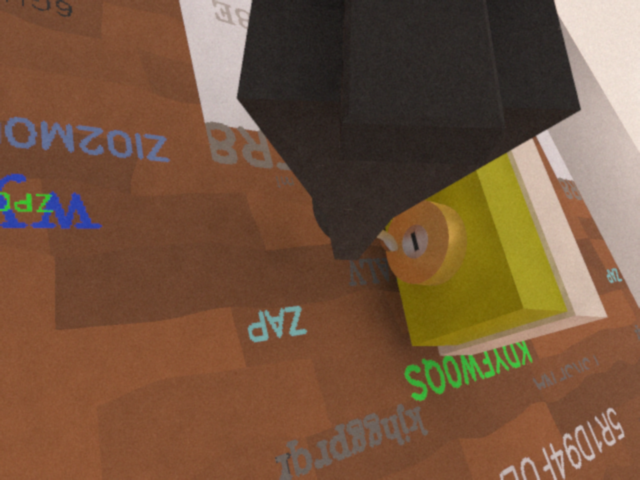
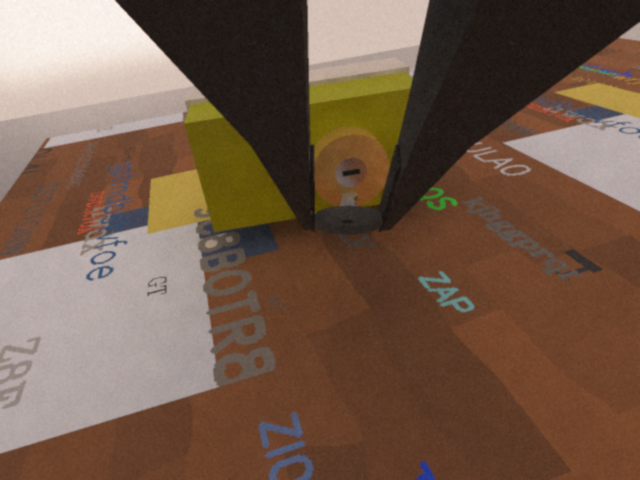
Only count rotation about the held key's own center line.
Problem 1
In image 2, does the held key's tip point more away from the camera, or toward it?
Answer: Away
